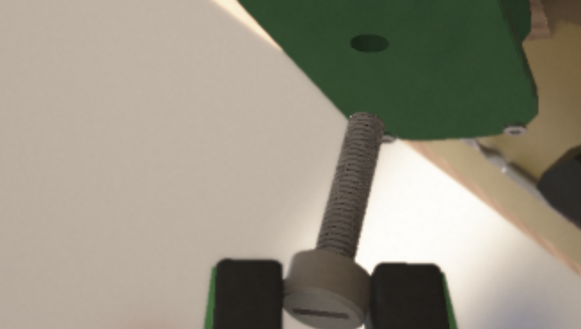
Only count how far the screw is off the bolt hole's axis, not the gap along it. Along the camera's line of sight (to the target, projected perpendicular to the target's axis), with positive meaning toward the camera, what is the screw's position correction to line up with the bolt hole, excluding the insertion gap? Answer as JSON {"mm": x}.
{"mm": 3.2}
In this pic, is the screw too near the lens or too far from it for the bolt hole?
Too far
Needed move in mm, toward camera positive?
3.2 mm
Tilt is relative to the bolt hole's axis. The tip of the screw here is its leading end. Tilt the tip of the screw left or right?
Left
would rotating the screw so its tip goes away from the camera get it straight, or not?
no
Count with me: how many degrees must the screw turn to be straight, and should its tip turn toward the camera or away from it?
17.2 degrees, toward the camera.
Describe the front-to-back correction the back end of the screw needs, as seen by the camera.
Leaning away from the camera
